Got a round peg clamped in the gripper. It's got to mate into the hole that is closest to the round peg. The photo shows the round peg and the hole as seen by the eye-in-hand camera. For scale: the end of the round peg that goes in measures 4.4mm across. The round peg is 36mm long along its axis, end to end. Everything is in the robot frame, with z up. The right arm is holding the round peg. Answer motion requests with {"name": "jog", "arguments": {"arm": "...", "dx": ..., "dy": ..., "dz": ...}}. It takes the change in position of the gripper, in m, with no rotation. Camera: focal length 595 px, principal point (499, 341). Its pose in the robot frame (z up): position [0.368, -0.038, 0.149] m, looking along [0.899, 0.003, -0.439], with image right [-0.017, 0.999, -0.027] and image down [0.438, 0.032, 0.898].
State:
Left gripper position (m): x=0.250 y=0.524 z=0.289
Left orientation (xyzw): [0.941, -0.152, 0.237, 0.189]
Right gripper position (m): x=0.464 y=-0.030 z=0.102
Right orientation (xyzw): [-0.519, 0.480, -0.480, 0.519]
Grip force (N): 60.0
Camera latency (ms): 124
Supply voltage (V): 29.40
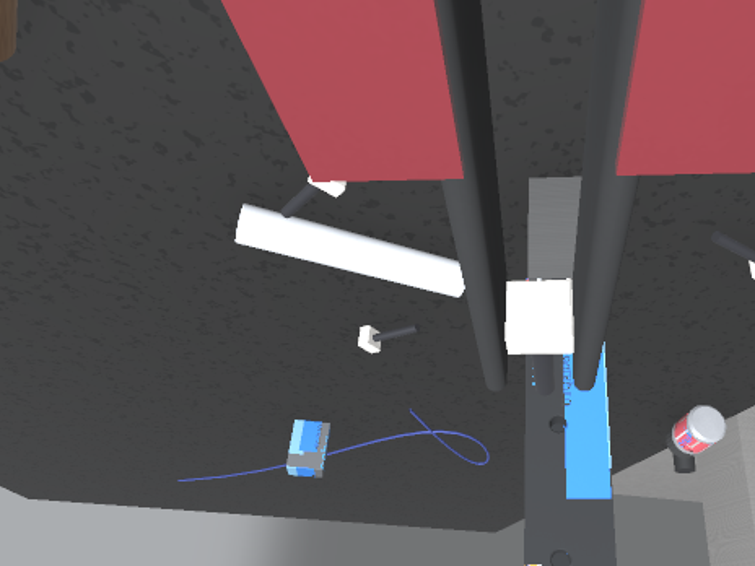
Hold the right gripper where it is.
{"name": "jog", "arguments": {"arm": "right", "dx": 0.000, "dy": 0.000, "dz": 0.000}}
